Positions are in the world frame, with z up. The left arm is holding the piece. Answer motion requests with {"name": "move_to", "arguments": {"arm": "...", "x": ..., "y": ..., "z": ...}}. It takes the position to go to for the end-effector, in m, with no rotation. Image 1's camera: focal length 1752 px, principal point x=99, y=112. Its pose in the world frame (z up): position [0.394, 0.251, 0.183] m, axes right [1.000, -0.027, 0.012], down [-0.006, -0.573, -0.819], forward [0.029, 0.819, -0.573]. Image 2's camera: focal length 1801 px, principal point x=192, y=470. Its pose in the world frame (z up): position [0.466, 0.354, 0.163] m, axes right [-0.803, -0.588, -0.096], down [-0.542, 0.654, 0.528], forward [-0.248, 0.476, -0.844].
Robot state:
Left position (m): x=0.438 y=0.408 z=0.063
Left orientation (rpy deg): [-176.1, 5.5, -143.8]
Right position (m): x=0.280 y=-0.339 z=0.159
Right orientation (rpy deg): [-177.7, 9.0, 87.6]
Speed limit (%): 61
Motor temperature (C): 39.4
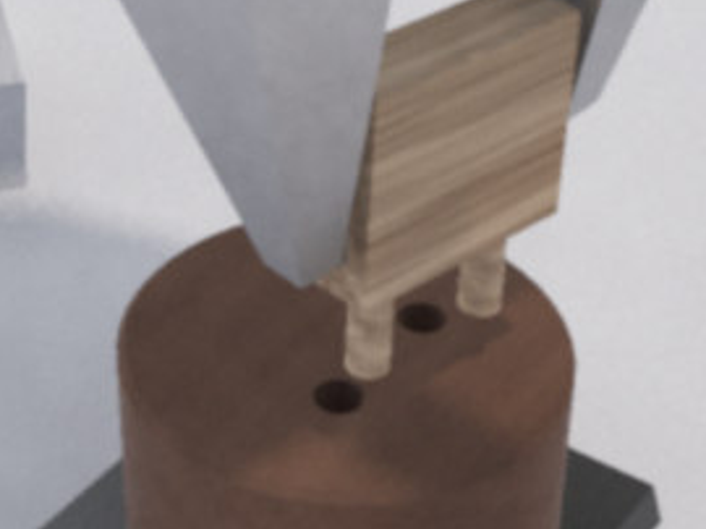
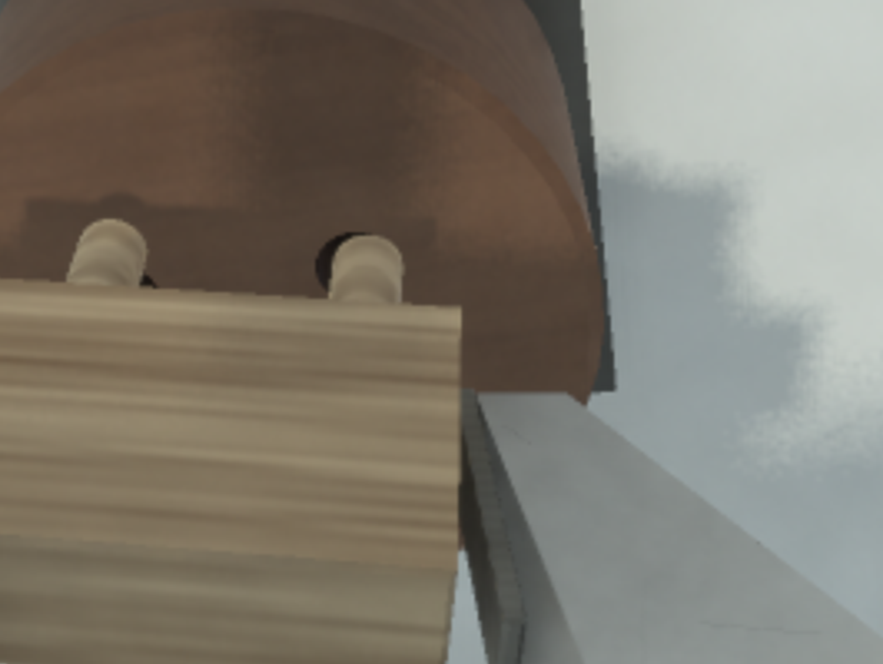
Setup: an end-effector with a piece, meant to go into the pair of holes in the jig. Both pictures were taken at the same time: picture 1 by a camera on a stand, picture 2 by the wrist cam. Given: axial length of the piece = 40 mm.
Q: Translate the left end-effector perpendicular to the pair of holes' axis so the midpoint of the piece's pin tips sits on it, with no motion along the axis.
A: {"name": "move_to", "arguments": {"arm": "left", "x": 0.434, "y": 0.414, "z": 0.062}}
